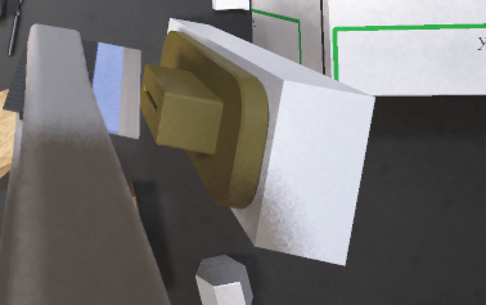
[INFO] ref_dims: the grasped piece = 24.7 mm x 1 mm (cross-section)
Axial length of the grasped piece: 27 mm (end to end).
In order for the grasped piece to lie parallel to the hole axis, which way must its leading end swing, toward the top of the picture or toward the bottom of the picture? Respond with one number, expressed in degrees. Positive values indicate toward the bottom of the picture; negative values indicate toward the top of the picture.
0
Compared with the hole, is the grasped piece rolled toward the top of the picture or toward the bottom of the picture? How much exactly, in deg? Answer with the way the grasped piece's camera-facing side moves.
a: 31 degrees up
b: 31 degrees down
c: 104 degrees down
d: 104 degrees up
b
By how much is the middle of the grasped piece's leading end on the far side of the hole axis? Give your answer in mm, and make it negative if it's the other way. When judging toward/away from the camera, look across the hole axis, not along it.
-52
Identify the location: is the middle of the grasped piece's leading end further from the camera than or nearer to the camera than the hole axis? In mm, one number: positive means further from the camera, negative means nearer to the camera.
-52
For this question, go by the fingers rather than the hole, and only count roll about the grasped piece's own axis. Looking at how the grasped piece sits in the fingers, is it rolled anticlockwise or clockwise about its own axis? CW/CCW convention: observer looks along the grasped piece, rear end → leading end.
clockwise
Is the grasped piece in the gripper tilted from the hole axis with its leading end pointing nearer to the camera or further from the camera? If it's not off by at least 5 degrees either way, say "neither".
neither
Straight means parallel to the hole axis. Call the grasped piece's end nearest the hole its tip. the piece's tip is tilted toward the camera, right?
yes
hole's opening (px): x=150, y=98
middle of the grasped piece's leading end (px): x=139, y=90
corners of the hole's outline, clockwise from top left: x=144, y=85, x=157, y=107, x=156, y=113, x=143, y=90
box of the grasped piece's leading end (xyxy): [138, 50, 140, 138]
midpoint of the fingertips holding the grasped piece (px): x=48, y=62
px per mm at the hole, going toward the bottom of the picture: 3.2
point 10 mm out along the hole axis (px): x=118, y=92
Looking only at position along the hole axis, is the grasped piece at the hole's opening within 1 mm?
no
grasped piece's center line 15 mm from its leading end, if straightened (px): x=70, y=76
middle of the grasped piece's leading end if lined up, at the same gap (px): x=112, y=91
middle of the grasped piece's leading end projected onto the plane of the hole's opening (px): x=197, y=101
